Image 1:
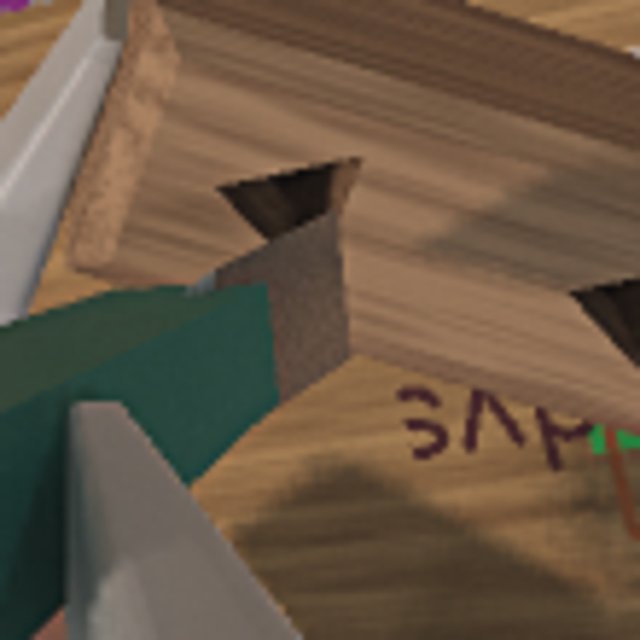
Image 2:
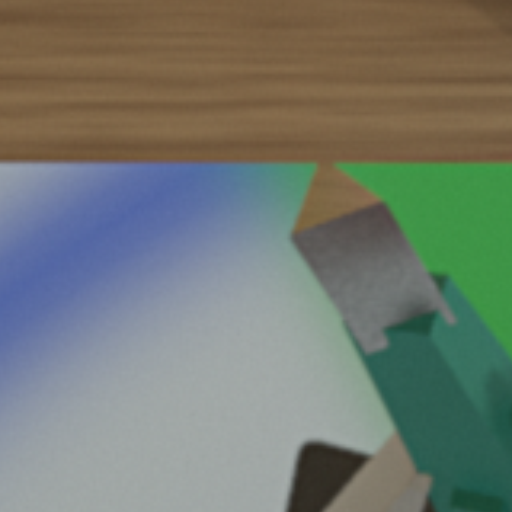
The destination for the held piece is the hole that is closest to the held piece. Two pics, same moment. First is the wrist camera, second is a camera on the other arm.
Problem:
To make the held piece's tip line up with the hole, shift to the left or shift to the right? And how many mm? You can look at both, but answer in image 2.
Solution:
0.5 mm left
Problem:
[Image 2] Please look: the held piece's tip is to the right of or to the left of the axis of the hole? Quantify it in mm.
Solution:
0.5 mm right
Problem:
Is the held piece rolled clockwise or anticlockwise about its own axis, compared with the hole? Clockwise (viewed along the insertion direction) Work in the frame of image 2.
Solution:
Anticlockwise
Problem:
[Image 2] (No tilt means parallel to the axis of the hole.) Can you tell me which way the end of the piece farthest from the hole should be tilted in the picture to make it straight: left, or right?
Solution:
Left
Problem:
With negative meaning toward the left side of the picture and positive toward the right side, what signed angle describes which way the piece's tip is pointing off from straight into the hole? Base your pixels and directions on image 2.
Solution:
-26°
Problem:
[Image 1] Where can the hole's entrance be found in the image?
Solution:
(297, 211)
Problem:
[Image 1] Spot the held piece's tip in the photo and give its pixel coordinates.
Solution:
(304, 283)
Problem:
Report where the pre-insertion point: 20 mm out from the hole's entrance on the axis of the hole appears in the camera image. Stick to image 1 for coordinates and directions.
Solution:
(323, 324)
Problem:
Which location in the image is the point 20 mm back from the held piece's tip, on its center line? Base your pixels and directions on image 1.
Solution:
(179, 354)
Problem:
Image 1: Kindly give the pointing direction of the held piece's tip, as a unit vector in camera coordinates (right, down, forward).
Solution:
[0.46, -0.23, 0.86]
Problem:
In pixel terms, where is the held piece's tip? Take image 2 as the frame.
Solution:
(330, 196)
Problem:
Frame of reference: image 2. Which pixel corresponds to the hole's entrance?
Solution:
(339, 99)
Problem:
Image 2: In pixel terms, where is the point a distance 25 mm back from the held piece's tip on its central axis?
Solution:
(420, 339)
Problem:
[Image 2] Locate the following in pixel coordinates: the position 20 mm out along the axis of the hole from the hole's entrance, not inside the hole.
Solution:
(318, 244)
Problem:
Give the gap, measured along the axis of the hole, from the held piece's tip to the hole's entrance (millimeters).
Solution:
12.4
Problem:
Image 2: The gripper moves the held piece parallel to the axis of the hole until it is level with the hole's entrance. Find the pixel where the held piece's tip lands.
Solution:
(344, 103)
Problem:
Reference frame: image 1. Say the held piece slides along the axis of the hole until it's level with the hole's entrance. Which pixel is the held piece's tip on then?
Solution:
(289, 216)
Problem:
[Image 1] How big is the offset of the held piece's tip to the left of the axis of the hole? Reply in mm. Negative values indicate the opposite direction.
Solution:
0.6
